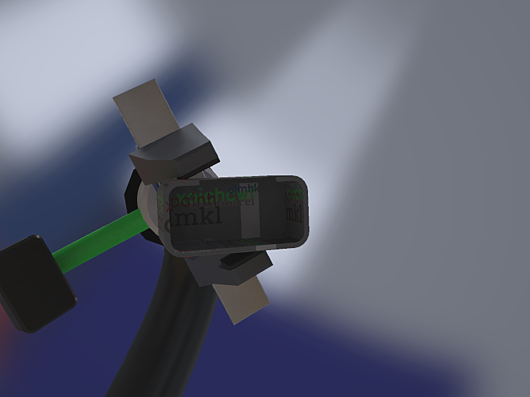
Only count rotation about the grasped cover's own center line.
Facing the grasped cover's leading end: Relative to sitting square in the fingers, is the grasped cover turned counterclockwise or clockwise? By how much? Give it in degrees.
25° clockwise

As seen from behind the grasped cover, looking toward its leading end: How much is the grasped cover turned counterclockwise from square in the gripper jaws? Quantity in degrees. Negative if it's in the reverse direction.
25

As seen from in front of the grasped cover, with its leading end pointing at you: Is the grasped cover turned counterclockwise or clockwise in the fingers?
Clockwise
